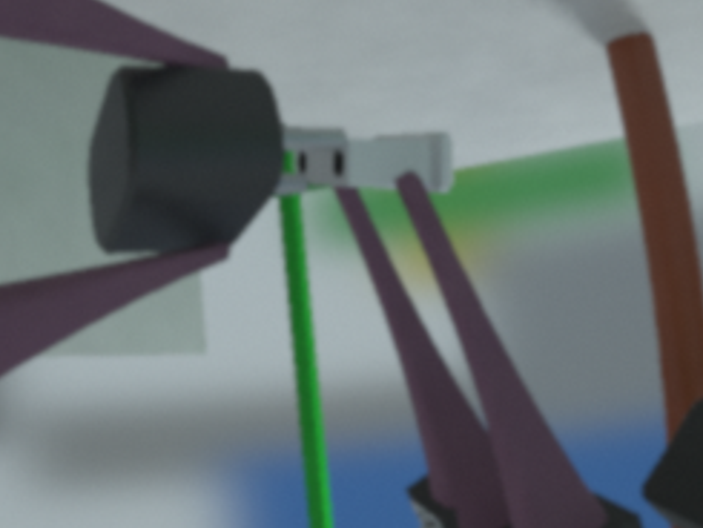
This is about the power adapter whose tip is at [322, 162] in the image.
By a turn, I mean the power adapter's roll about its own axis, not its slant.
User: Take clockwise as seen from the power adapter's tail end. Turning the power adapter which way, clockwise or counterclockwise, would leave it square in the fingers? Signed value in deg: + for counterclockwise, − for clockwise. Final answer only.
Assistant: -28
